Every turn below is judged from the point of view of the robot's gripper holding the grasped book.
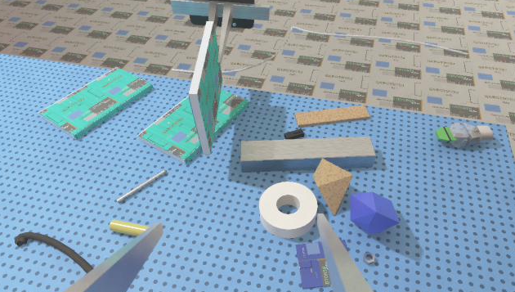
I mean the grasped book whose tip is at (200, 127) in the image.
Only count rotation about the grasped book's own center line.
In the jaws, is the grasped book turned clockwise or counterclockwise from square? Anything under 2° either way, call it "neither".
Clockwise
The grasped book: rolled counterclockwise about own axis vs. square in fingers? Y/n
No
